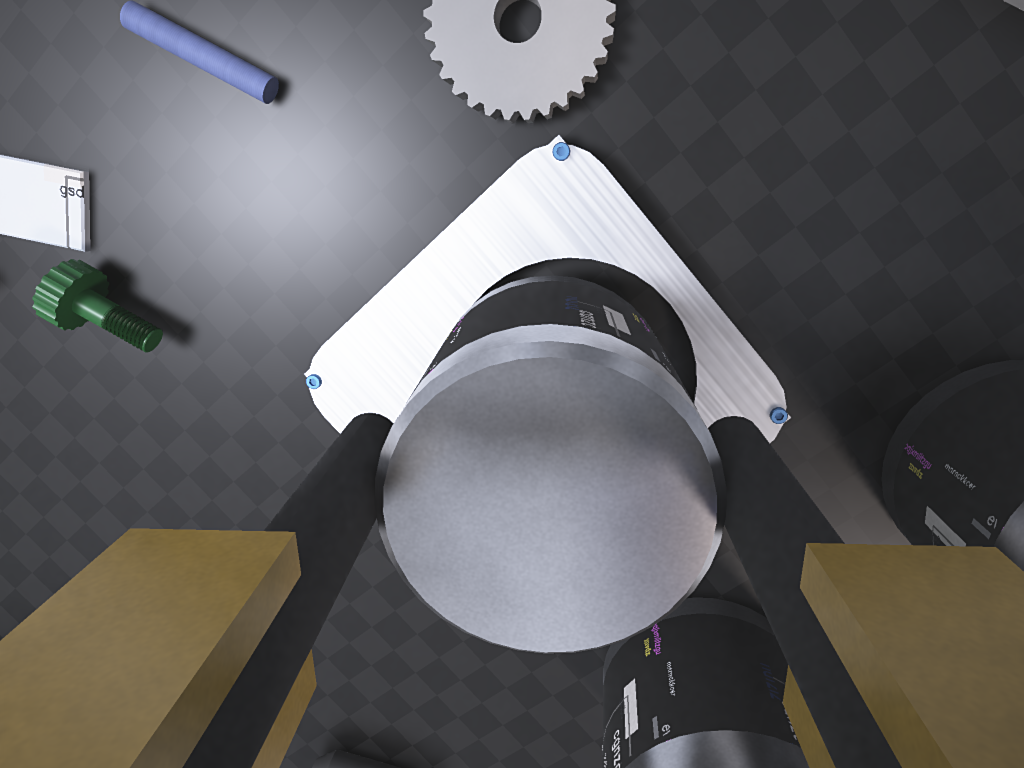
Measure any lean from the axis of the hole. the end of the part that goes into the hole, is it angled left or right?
left
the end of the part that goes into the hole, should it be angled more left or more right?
right
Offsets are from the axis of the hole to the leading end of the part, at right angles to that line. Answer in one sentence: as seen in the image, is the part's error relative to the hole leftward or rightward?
Its error is leftward.
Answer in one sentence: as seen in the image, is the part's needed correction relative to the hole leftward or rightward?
Its needed correction is rightward.
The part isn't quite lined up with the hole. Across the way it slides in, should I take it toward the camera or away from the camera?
toward
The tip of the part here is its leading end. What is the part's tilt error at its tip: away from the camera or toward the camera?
The tip is off by 2° toward the camera.
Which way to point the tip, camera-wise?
Away from the camera.
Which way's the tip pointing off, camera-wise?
Toward the camera.
